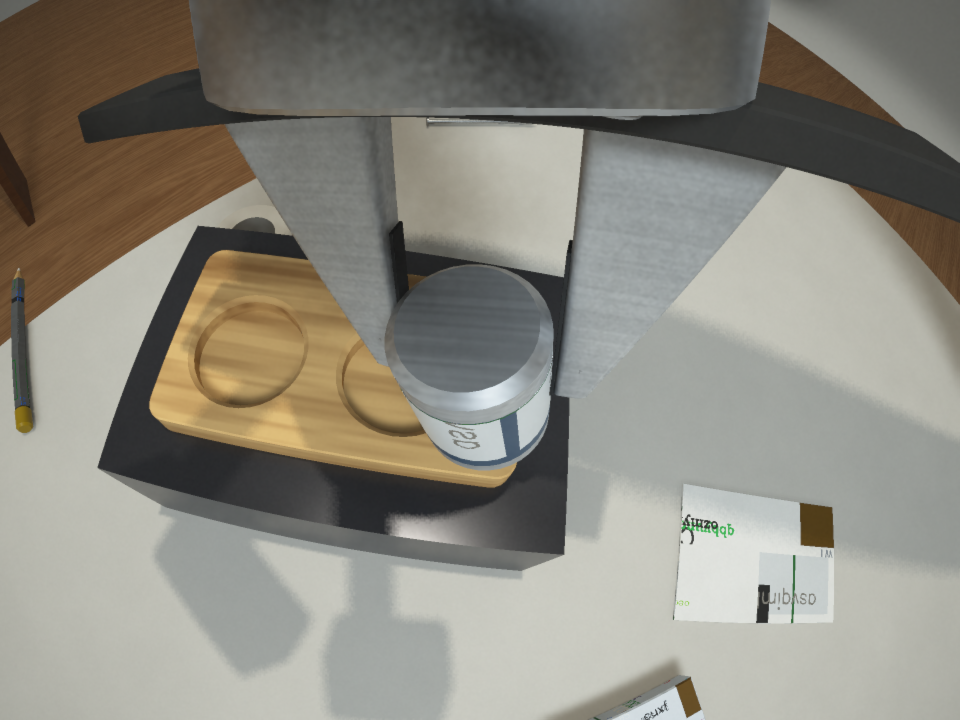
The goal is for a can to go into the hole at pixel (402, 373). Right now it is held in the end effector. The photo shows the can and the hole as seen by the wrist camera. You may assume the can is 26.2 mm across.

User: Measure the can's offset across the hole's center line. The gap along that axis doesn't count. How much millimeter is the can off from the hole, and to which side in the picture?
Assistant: 20.9 mm to the right
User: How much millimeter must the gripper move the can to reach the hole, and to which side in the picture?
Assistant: 20.9 mm to the left
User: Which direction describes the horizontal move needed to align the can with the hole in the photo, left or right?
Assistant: Left
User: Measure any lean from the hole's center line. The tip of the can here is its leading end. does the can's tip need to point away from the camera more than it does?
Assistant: no
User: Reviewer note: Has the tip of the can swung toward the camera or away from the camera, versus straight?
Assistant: The tip has swung 2° away from the camera.
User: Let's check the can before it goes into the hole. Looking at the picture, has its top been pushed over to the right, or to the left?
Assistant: Left
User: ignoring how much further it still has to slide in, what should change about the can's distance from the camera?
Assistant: make it farther
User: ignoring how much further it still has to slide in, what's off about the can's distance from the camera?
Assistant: it's too close
